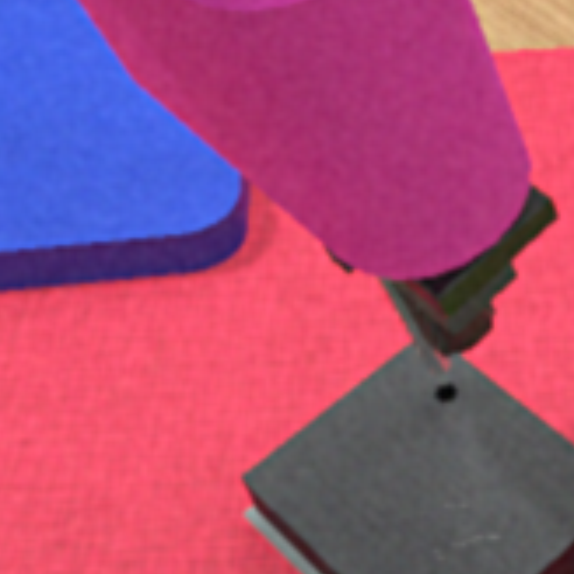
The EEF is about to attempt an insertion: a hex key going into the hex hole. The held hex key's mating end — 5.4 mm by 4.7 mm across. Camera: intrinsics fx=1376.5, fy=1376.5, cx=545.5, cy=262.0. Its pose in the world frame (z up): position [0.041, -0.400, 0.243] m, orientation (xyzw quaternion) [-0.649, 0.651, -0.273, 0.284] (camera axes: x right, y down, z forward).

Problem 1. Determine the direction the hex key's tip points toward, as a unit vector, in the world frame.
[0.19, -0.21, -0.96]
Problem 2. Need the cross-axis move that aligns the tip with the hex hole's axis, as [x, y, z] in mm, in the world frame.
[-2.4, -0.6, -0.2]
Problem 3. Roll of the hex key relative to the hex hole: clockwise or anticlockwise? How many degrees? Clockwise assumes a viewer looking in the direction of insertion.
Can't tell exactly from this view: somewhere between 24 degrees clockwise and 20 degrees anticlockwise. A closer look or another angle would help.
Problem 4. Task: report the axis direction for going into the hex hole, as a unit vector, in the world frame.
[0.08, -0.09, -0.99]
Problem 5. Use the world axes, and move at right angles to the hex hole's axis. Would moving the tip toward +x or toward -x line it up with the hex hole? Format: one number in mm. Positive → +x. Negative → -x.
-2.4
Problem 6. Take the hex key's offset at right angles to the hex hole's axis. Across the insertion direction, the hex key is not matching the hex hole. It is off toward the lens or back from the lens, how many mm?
Back from the lens, 2.5 mm.
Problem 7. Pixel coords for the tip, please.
[439, 366]
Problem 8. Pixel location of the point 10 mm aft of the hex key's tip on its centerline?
[426, 343]
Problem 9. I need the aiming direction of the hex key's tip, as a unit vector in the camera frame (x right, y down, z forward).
[0.22, 0.56, 0.80]
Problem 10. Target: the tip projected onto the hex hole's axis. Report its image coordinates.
[441, 375]
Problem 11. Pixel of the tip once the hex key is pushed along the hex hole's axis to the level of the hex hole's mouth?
[444, 384]
